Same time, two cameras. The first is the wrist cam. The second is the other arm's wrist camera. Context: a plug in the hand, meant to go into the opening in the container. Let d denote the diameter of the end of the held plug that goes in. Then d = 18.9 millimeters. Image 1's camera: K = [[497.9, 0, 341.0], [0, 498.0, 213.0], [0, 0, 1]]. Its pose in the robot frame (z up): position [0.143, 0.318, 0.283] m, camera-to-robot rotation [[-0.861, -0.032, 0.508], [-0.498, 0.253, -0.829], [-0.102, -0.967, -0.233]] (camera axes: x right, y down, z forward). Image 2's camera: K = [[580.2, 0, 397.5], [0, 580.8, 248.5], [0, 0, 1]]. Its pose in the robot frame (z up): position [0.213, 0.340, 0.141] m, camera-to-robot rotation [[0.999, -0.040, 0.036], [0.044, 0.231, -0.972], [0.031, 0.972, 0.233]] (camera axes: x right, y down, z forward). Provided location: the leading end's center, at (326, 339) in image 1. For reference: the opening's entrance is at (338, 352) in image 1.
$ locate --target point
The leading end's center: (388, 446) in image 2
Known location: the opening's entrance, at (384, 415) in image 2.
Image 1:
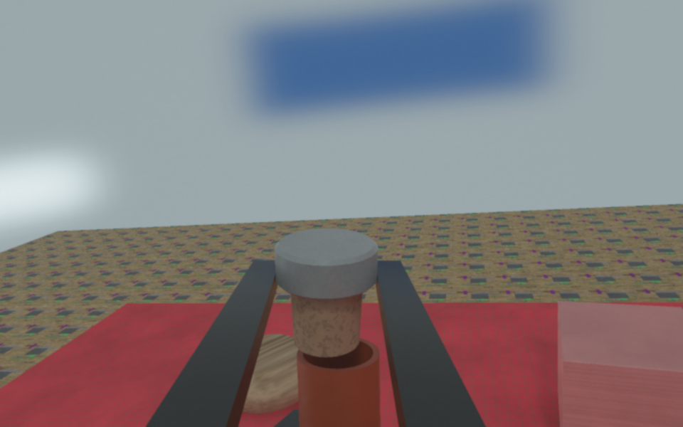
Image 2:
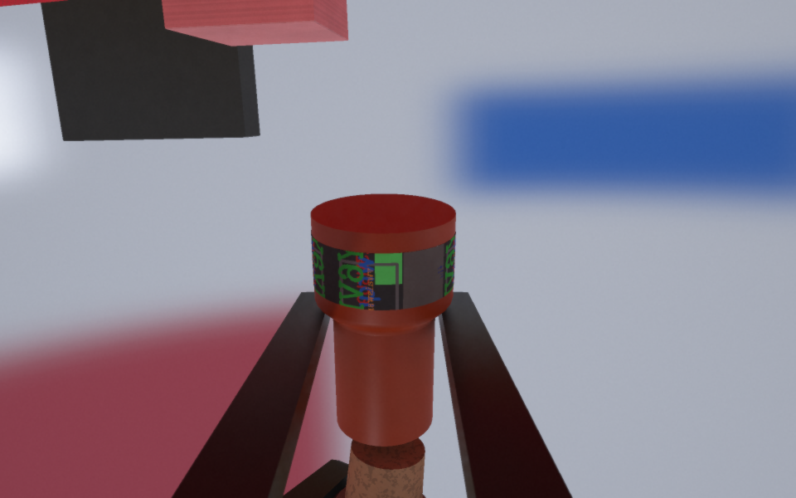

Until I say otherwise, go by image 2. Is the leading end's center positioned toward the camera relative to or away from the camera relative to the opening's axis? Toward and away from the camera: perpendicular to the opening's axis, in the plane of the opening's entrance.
toward
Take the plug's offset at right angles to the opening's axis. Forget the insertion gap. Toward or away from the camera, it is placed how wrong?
Too much toward the camera
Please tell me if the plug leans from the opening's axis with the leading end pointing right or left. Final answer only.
right
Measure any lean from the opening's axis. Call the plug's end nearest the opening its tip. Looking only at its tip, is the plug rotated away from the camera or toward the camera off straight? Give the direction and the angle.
Away from the camera, 5°
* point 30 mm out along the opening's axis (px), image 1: (335, 248)
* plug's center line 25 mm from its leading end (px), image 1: (326, 252)
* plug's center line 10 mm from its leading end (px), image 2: (384, 483)
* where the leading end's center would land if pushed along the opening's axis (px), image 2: (388, 426)
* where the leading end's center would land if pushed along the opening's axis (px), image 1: (327, 358)
